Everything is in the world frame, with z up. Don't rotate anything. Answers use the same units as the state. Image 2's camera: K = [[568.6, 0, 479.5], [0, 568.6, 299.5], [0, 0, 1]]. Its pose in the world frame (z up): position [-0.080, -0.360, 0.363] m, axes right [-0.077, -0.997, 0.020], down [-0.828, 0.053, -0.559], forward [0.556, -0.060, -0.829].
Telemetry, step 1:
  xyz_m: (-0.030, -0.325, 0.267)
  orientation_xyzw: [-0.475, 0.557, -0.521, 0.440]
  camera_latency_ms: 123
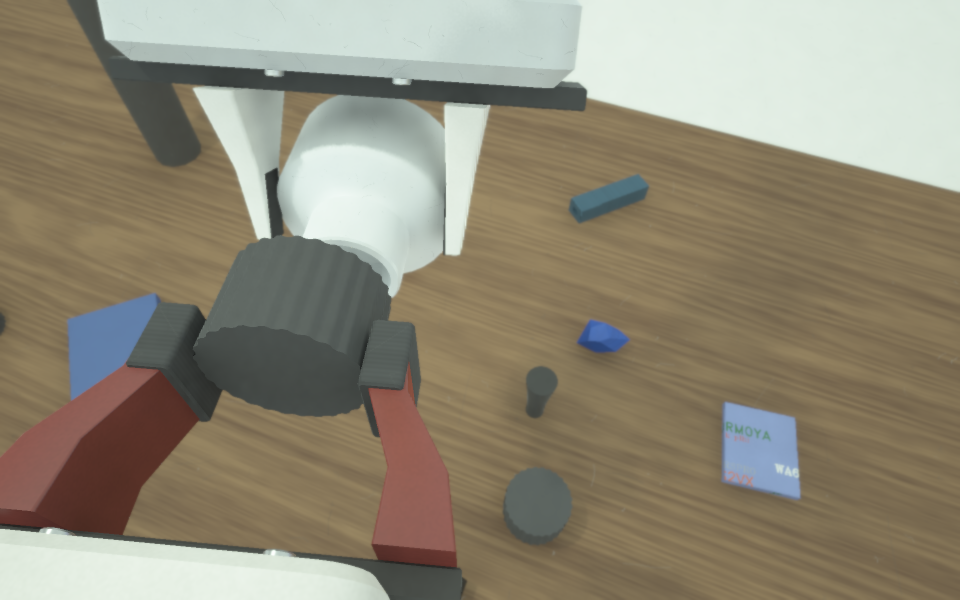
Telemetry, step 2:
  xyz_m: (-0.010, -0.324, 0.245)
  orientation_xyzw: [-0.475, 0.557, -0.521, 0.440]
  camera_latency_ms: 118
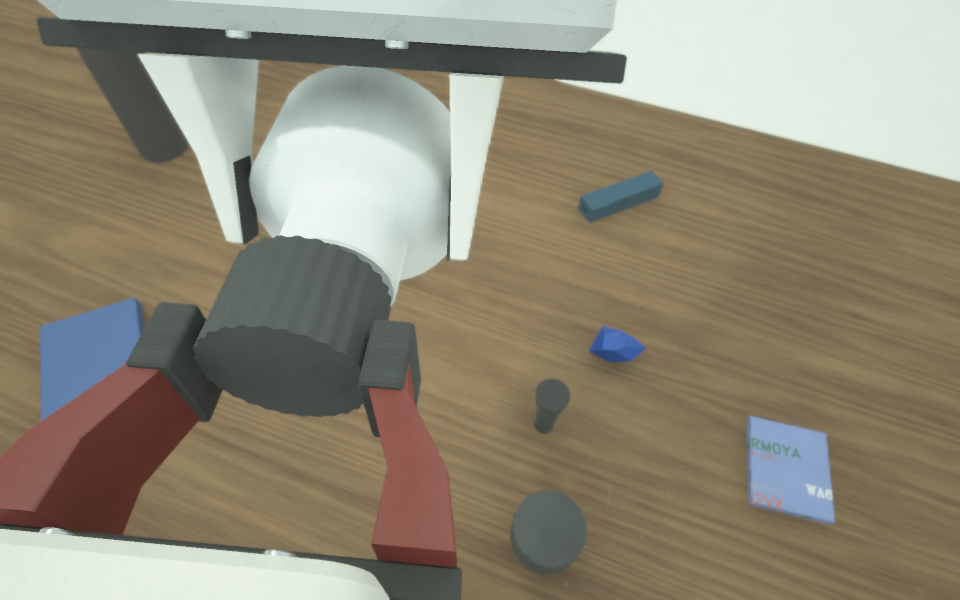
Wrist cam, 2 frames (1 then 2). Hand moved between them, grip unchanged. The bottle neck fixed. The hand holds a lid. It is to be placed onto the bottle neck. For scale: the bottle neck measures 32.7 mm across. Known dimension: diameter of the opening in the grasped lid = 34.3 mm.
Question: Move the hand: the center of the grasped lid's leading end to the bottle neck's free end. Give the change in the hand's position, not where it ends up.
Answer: (0.003, -0.004, -0.001)
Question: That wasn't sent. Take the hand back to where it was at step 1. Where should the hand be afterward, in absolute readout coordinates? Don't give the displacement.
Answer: (-0.030, -0.325, 0.267)
